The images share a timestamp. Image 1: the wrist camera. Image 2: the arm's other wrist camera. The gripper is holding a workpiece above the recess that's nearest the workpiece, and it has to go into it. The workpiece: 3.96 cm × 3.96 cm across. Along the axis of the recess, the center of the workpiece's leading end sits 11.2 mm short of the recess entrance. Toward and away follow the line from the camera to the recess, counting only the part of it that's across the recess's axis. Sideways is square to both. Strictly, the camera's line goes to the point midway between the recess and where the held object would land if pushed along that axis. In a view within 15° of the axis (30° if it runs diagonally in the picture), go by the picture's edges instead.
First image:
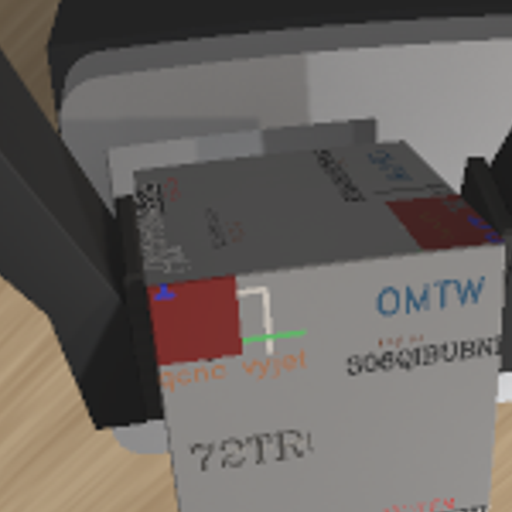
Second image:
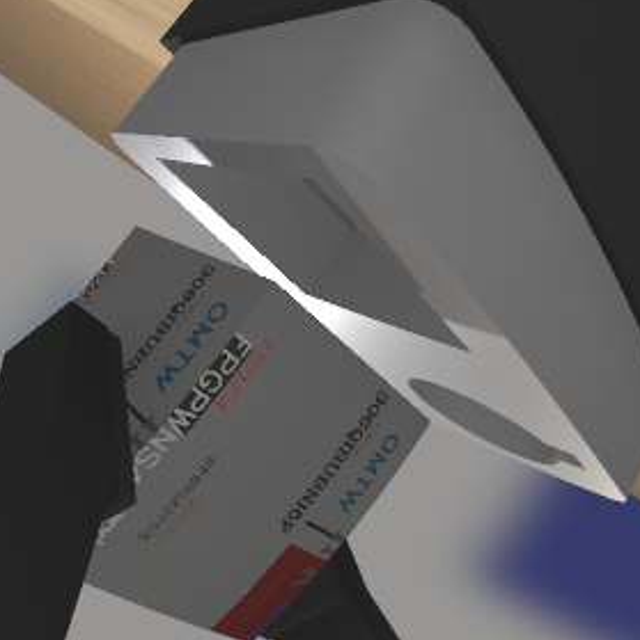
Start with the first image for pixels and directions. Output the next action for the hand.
Move the workpiece 3 mm to the left. Then guide it straight in.

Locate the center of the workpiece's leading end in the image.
(279, 277)

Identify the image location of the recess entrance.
(252, 257)

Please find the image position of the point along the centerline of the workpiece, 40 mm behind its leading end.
(336, 415)

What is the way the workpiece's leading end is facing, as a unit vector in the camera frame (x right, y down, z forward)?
[-0.14, -0.51, 0.85]

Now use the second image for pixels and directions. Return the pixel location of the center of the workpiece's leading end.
(278, 322)

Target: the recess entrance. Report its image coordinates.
(307, 252)

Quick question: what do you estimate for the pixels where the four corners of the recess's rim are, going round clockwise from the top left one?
(155, 157), (312, 179), (472, 353), (304, 293)

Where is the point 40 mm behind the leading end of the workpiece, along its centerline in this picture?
(107, 528)

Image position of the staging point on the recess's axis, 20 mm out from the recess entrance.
(229, 360)

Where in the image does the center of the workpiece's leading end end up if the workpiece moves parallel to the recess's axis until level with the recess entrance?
(320, 262)

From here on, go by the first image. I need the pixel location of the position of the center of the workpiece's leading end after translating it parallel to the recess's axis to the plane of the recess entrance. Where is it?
(267, 249)
